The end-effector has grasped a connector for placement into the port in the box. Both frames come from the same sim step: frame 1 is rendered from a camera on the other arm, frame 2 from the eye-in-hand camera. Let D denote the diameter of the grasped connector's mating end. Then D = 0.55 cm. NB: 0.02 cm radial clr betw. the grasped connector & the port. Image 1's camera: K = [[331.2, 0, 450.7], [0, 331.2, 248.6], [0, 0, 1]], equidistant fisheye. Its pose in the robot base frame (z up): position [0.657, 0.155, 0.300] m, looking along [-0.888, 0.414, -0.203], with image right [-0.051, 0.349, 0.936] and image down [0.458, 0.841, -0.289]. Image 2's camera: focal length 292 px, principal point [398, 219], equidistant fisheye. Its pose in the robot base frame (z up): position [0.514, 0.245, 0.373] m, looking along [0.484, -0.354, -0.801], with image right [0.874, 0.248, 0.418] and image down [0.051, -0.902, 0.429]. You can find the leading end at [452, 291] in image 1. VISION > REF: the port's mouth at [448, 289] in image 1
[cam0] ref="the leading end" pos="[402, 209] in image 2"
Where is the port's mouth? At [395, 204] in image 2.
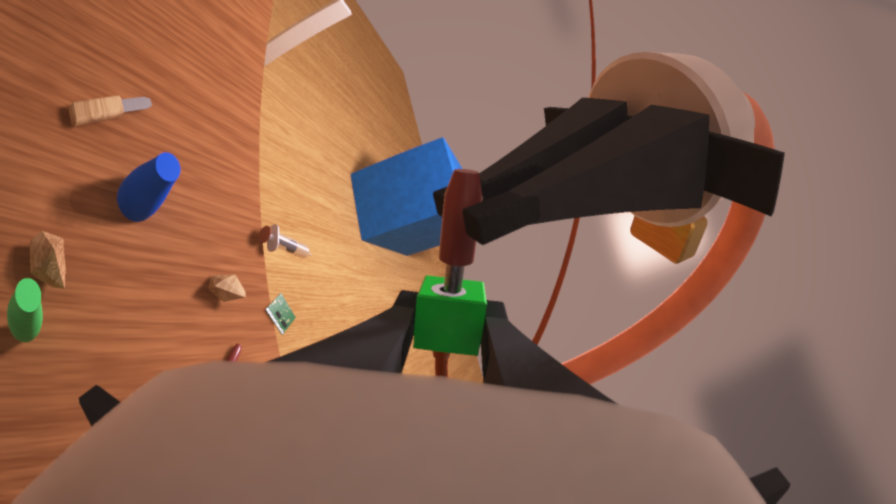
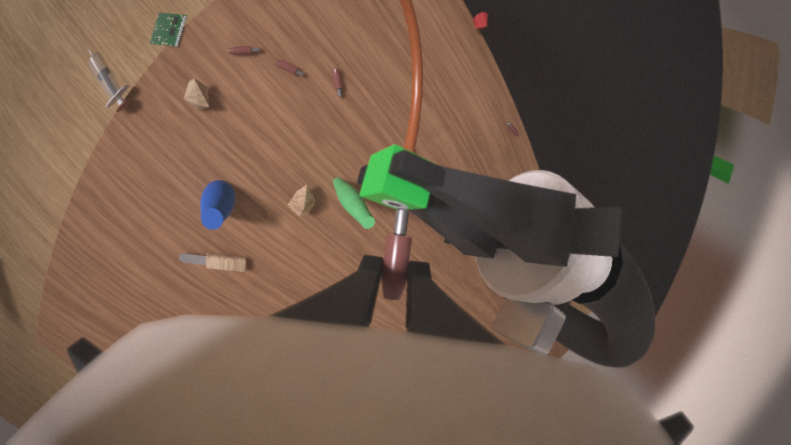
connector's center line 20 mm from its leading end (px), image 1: [459, 229]
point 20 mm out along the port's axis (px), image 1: [455, 228]
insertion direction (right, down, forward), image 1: [-0.11, 0.97, 0.24]
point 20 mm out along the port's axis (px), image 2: [382, 252]
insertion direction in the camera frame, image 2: [0.24, -0.96, 0.15]
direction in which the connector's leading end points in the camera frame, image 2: [0.12, -0.99, 0.08]
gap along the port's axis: 1 mm
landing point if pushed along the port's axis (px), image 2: [403, 206]
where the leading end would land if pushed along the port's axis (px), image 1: [452, 294]

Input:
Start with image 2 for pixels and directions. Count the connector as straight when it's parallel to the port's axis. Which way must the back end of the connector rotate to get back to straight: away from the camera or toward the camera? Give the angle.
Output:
Toward the camera, 4°

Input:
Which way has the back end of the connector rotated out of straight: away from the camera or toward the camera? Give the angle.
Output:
Away from the camera, 4°

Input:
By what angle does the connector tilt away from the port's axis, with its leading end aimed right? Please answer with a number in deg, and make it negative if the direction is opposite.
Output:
-7

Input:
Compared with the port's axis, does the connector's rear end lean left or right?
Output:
right

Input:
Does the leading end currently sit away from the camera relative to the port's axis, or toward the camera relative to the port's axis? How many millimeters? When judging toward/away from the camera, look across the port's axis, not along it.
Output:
away, 1 mm

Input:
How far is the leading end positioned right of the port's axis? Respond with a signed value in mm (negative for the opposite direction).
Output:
3

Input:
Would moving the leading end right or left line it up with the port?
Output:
left

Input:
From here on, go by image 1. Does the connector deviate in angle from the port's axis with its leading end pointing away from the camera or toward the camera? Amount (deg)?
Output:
away, 8°

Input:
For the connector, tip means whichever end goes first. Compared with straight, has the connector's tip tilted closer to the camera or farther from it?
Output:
Farther from the camera.

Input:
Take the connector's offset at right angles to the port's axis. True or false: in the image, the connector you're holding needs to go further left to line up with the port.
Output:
True

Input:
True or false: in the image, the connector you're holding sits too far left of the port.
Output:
False
